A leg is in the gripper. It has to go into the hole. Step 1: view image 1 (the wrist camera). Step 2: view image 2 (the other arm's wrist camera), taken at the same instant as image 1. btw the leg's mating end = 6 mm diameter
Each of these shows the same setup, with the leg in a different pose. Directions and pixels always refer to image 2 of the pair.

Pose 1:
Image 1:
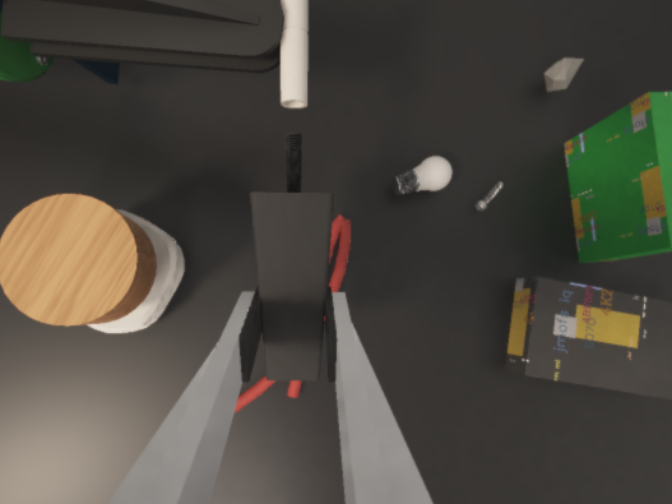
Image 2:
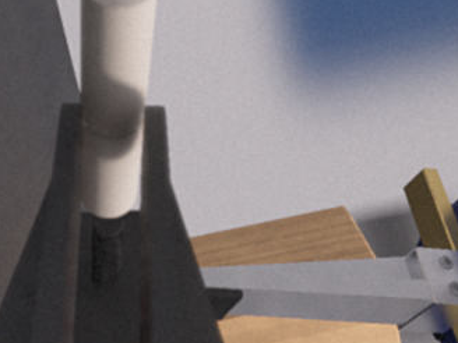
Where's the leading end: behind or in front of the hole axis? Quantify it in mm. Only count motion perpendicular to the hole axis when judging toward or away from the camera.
0.0 mm
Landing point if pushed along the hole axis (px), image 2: (109, 192)
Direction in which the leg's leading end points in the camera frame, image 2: [0.04, -0.68, -0.73]

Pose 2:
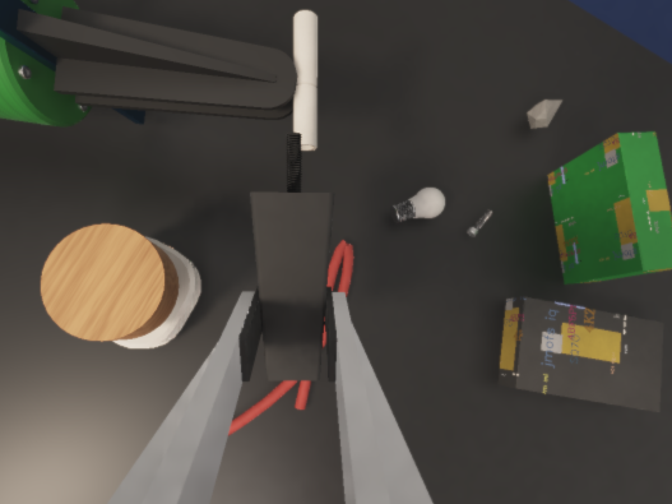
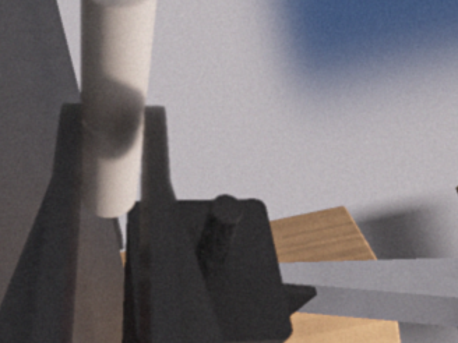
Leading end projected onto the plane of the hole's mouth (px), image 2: (227, 206)
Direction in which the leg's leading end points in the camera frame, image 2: [0.08, -0.68, -0.73]
